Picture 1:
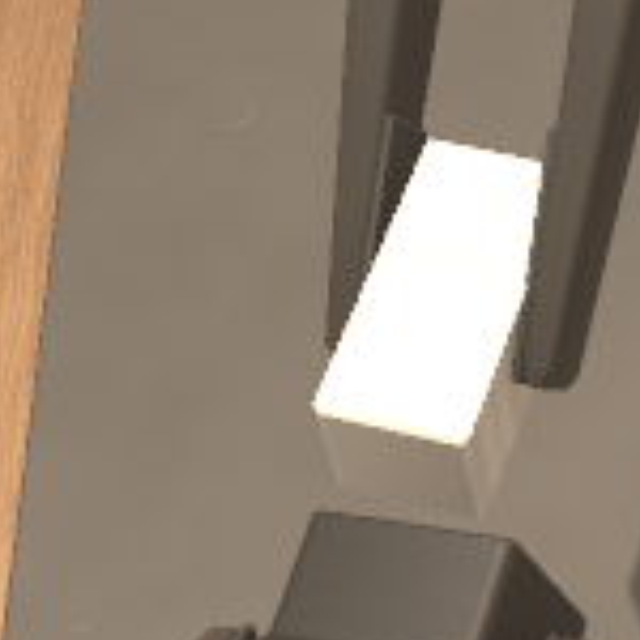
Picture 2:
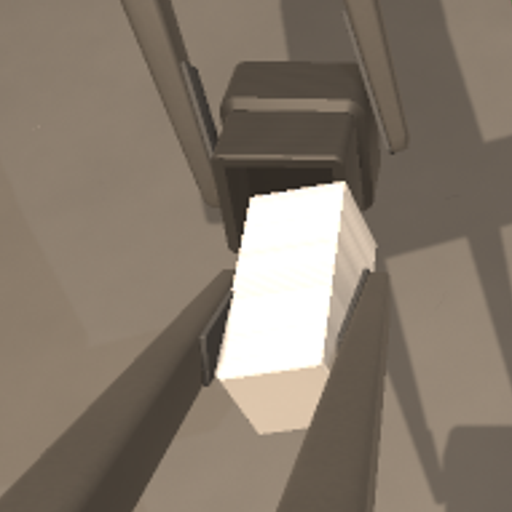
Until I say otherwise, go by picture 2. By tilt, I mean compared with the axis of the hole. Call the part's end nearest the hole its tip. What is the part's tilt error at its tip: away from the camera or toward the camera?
The tip is off by 6.7° toward the camera.

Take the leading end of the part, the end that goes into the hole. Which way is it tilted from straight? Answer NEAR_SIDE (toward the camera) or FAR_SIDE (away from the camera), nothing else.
NEAR_SIDE

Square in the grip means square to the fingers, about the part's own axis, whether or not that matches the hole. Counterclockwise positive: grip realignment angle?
-13.3°

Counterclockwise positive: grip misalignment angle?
+13.3°

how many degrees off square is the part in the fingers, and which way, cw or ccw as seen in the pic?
13.3° ccw

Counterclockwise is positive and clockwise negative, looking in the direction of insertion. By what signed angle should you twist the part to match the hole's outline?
-13.4°

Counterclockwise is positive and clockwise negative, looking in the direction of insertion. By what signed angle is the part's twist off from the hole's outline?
+13.4°

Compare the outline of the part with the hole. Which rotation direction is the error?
Counterclockwise

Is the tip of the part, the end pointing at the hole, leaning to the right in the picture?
No

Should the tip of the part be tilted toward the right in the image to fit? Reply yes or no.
yes

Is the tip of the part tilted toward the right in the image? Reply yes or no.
no

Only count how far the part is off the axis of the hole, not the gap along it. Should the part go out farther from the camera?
Yes

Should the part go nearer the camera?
No

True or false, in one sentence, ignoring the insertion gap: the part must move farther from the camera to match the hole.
True, it must move farther from the camera.

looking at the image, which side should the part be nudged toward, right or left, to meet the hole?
left

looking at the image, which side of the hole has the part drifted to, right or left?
right

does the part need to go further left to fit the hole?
yes
